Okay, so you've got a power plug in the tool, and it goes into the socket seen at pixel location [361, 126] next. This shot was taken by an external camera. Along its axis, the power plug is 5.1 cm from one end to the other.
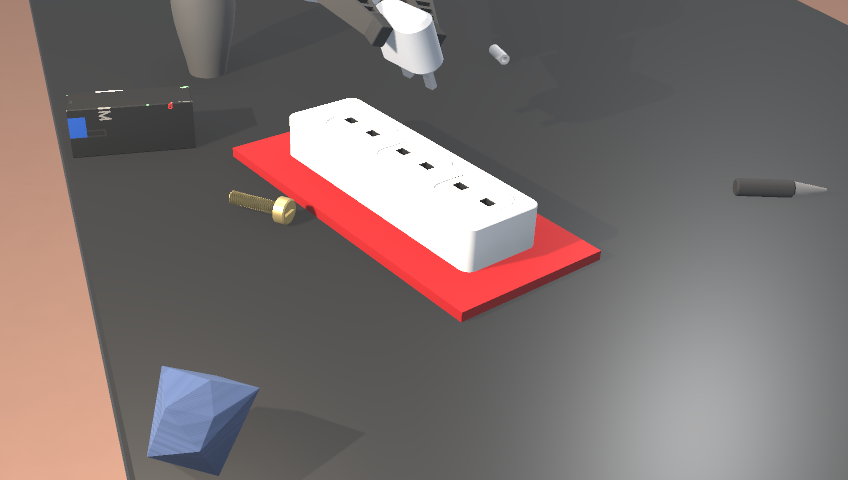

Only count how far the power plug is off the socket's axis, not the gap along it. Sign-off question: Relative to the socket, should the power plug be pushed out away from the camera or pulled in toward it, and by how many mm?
In toward the camera, 27.3 mm

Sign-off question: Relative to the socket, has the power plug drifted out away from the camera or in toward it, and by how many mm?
Out away from the camera, 27.3 mm

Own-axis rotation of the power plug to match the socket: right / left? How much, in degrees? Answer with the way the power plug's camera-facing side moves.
Left, 1 deg

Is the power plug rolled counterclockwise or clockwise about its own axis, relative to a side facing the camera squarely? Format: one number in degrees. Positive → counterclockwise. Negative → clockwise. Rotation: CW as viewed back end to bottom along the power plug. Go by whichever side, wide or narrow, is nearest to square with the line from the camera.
31

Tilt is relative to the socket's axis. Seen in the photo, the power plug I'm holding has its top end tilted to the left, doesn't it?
Yes

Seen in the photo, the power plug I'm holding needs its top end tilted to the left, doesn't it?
No

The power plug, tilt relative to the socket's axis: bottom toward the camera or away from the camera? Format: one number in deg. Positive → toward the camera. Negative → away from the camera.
-14

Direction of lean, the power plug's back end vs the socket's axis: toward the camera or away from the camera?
Toward

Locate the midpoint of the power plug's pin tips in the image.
[420, 81]

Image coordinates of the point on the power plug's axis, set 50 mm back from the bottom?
[400, 14]

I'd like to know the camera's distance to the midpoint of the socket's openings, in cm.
64.3 cm

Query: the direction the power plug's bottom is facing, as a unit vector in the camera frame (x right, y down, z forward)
[0.23, 0.69, 0.69]

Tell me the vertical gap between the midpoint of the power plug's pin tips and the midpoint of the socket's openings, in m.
0.0192 m

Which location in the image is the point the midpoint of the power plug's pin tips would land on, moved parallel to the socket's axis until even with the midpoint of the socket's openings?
[419, 110]
